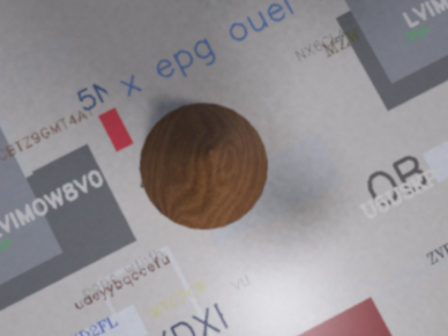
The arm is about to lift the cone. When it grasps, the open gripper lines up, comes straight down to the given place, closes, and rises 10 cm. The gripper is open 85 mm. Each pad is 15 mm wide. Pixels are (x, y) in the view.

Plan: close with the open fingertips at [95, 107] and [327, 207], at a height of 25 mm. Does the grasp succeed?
No
